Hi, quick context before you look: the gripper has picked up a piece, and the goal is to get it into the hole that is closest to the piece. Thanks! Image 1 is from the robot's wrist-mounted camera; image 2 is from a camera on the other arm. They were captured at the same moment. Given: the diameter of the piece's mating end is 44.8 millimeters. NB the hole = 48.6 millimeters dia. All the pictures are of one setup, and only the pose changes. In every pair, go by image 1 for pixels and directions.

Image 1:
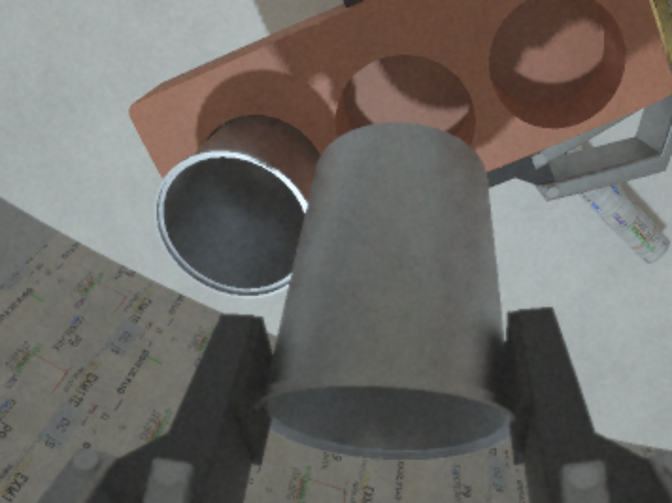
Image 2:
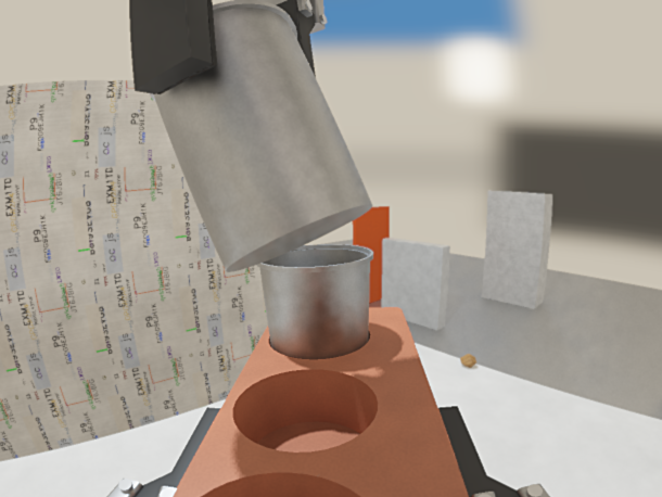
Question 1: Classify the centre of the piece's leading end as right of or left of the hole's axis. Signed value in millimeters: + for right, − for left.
-0.3
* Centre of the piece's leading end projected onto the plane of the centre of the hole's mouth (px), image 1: (404, 115)

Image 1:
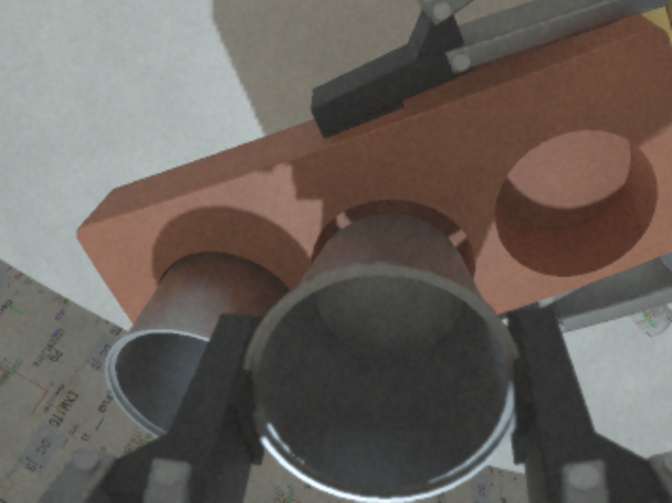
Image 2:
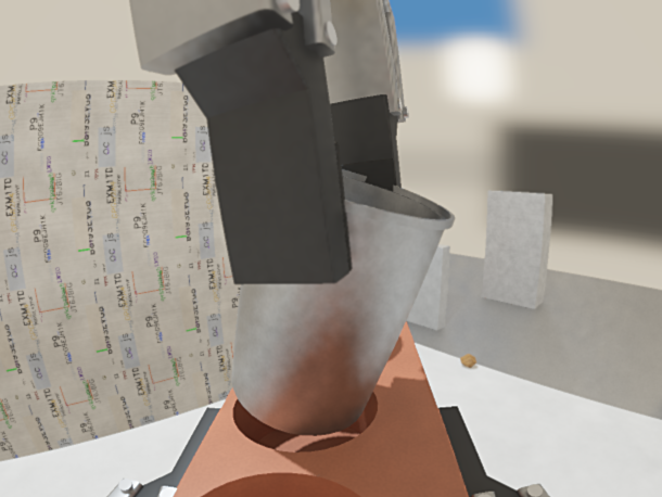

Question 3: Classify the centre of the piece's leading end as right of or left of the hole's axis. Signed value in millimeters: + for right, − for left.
-0.6
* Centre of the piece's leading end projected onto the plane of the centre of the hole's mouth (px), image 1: (390, 273)
